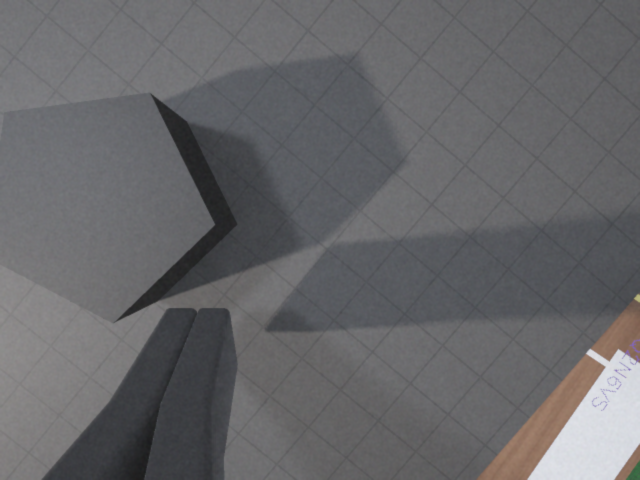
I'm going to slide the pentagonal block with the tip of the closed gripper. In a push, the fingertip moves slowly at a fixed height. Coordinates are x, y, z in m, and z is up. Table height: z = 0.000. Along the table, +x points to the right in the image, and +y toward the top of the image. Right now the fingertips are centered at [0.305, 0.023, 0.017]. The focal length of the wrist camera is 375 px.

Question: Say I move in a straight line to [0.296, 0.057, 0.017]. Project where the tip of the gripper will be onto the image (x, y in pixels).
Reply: [170, 222]

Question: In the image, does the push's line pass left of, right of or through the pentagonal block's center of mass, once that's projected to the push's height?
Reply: Right of it

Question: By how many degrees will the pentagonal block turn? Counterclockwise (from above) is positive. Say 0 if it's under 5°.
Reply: 22

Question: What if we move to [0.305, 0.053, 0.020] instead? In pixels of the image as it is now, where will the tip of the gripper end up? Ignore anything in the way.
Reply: [198, 238]

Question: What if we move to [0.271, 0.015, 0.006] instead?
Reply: [108, 355]

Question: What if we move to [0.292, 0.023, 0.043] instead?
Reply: [109, 375]
